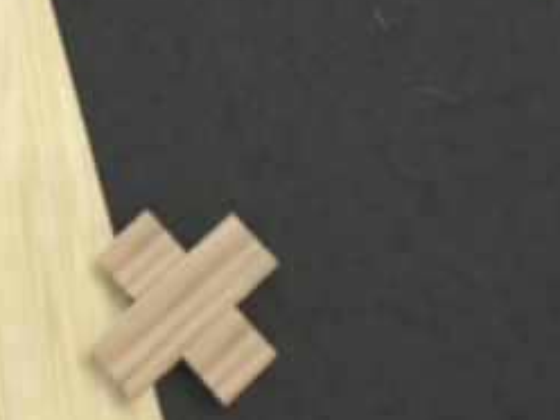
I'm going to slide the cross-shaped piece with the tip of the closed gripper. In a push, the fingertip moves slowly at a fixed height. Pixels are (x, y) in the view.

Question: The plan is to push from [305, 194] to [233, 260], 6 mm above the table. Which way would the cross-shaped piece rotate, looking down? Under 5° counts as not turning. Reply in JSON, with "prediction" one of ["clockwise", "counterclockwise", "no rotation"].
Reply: {"prediction": "no rotation"}
